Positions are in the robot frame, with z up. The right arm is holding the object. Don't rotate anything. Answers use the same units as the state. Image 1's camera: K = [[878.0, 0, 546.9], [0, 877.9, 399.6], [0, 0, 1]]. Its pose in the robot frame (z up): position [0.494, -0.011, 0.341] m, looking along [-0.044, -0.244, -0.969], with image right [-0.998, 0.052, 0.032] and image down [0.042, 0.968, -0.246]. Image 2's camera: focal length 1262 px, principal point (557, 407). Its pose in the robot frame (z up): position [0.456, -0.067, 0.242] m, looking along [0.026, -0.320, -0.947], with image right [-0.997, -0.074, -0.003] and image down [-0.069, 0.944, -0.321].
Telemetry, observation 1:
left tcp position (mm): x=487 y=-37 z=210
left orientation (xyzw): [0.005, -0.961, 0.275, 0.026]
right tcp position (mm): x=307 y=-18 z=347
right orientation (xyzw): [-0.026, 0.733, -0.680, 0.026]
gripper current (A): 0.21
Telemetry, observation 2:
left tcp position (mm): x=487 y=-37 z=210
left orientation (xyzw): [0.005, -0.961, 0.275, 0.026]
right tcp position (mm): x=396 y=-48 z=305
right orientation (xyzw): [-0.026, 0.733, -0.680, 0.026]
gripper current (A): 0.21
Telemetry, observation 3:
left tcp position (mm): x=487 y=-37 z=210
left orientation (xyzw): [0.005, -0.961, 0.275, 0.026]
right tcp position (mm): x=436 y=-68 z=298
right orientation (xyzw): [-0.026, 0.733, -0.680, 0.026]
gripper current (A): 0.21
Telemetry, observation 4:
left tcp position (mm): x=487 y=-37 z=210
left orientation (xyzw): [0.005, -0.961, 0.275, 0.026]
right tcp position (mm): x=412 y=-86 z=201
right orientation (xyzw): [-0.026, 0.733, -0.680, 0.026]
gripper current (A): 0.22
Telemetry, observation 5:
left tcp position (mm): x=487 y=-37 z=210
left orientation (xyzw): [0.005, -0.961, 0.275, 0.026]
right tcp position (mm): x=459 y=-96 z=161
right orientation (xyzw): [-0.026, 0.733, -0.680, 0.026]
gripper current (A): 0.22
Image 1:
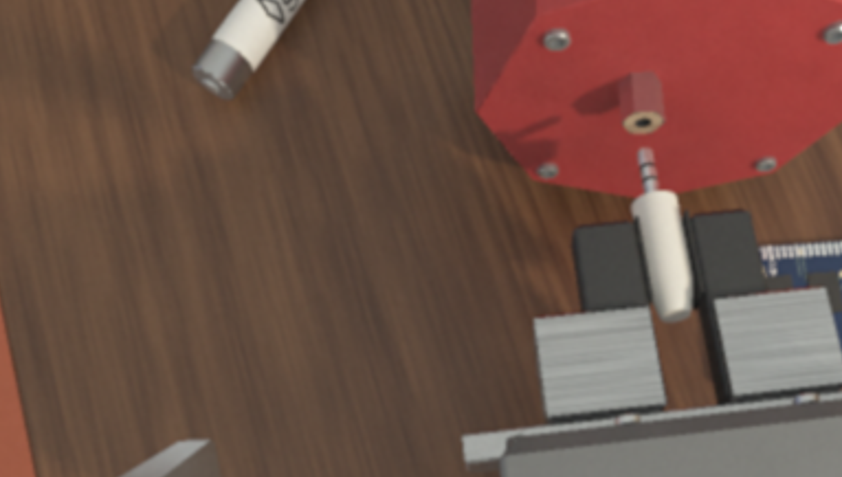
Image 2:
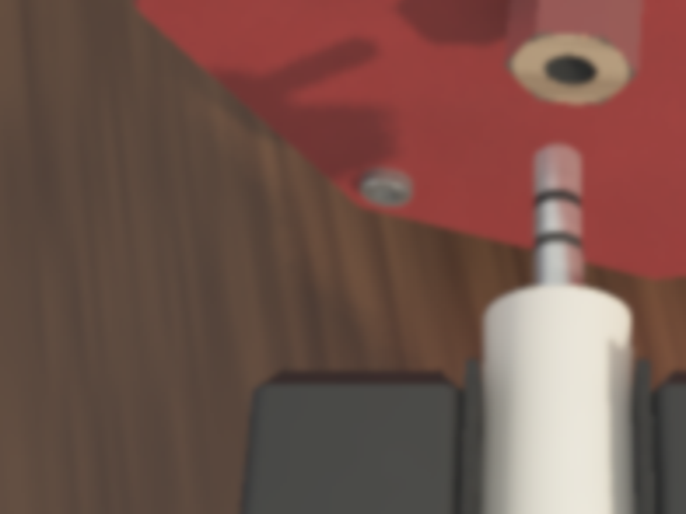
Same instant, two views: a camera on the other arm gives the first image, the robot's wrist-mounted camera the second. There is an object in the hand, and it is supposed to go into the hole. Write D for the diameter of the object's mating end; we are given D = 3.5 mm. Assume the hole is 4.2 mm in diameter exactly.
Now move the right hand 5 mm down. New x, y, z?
x=459 y=-96 z=156
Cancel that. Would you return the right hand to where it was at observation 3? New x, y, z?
x=436 y=-68 z=298
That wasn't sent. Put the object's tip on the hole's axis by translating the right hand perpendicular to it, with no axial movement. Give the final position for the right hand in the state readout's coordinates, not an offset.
x=459 y=-96 z=161
